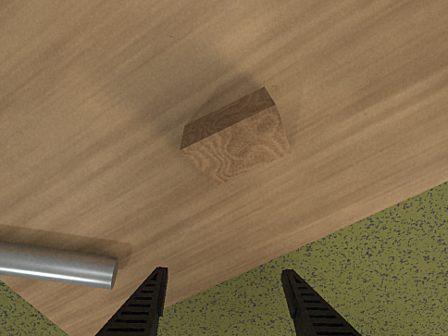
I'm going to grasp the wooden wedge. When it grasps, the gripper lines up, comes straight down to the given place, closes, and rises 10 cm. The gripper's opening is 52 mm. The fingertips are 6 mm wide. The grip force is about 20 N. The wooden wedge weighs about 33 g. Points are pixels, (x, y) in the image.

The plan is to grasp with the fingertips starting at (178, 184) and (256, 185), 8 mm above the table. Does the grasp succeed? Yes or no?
No
